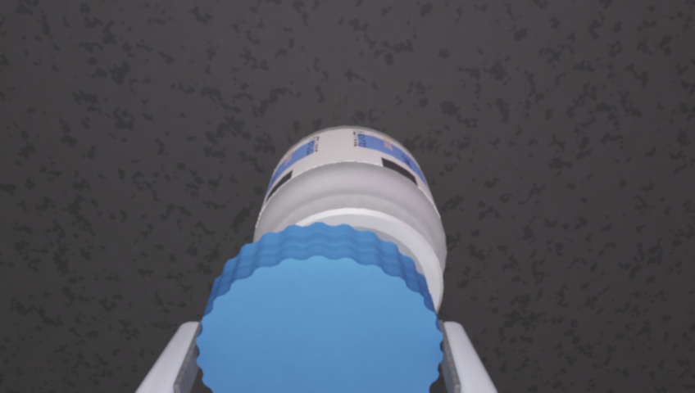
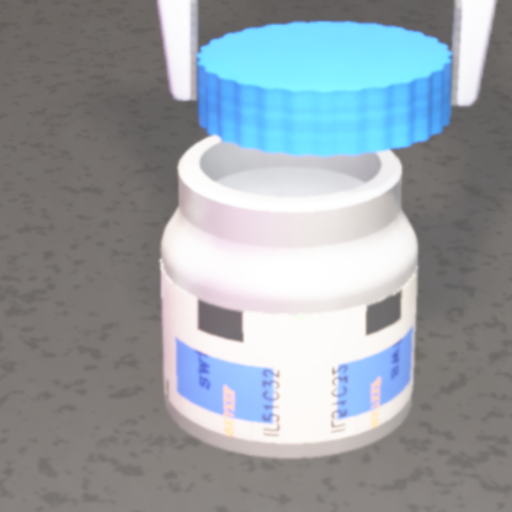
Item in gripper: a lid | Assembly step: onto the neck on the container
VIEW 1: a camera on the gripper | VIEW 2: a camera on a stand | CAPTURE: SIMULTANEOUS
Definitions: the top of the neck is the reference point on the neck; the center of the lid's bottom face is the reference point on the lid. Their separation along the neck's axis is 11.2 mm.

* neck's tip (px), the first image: (350, 294)
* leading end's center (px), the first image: (321, 319)
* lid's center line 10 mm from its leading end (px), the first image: (320, 347)
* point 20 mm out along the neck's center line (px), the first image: (352, 342)
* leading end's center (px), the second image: (324, 115)
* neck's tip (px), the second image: (290, 162)
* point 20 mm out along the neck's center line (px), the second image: (290, 77)
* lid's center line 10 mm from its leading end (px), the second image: (324, 71)
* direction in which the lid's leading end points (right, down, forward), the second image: [0.01, 0.91, 0.41]
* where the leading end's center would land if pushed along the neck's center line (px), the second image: (323, 163)
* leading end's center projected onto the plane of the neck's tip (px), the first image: (322, 293)

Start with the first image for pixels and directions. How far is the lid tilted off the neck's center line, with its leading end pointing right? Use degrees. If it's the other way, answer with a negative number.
-1

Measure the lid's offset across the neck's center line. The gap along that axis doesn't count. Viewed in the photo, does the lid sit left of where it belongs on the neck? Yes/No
Yes

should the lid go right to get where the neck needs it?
yes

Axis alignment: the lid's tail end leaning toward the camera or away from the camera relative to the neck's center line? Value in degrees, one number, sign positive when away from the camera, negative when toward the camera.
3

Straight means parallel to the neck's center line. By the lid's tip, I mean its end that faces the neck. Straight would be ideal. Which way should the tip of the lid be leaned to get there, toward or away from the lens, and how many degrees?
Away from the lens, 3°

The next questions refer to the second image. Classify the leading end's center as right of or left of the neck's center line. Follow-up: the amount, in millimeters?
7.5 mm right
